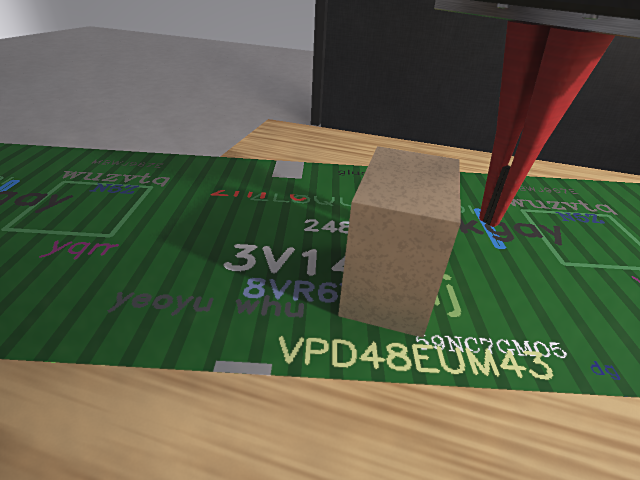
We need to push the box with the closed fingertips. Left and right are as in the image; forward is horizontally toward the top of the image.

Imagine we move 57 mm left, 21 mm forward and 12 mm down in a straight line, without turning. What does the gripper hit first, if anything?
The box
